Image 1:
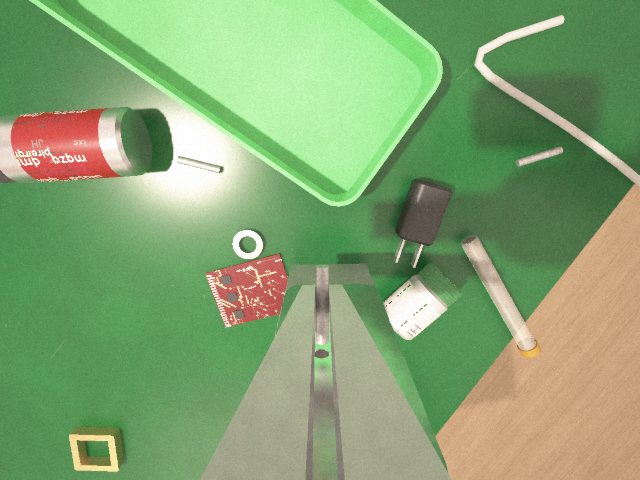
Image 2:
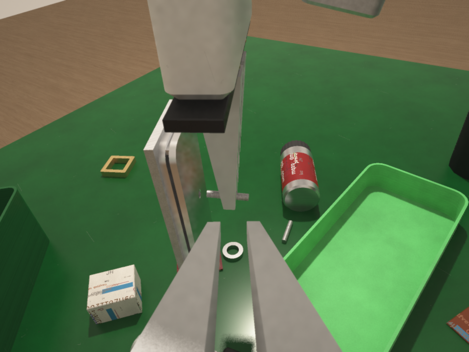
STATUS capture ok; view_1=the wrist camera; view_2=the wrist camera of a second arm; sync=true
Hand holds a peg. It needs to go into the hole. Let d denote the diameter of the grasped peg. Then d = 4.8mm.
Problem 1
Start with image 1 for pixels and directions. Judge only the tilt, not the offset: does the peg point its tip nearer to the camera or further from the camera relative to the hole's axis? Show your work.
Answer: Tip at (322, 341)
20 mm back along its center line: (322, 288)
If it were straight, that would be at (321, 290)
The difference has a component of 2.0 px further from the camera
At about 1.13 px/mm, that's 2.0 / 1.13 = 1.8 mm
Its rear end leans asin(1.8 / 20) = 5° that way, so its tip points nearer to the camera
=> nearer
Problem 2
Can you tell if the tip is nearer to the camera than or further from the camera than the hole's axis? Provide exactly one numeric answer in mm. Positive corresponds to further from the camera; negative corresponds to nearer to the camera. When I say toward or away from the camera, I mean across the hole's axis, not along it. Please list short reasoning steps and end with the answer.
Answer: Image 1: tip at (322, 341), hole at (321, 353)
Image 2: tip at (207, 193), hole at (199, 193)
Let g be the gap along the axis, d the offset away from image 1's camera, and s the offset to the right in image 1
s ≈ 0.3 mm
In image 1 it looks 4.1 mm out along the axis: 0.84 g + 0.54 d = 4.1
In image 2 it looks -0.3 mm across the axis (down is positive): 0.73 d + 0.68 s = -0.3
Solving: g = 5.3 mm, d = -0.7 mm
=> -0.7
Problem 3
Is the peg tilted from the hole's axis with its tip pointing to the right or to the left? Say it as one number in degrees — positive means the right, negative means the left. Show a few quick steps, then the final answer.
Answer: Tip at (322, 341)
20 mm back along its center line: (322, 288)
If it were straight, that would be at (321, 290)
The difference has a component of 0.9 px to the right
At about 2.86 px/mm, that's 0.9 / 2.86 = 0.3 mm
Its rear end leans asin(0.3 / 20) = 1° that way, so its tip points to the left
=> -1
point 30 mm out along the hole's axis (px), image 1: (320, 276)
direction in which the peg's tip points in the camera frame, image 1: [0.00, 0.98, 0.18]
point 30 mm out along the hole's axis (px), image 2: (243, 194)
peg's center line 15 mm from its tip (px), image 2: (229, 195)
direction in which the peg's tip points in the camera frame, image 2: [-0.99, -0.09, 0.09]
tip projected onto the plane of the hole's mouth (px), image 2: (199, 193)
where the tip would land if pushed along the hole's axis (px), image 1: (322, 354)
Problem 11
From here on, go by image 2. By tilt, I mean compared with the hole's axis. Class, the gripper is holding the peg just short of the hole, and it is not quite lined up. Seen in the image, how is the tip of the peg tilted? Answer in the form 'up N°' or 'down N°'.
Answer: up 4°
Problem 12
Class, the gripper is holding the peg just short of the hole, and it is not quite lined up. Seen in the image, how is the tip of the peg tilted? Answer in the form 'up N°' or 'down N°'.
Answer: up 4°
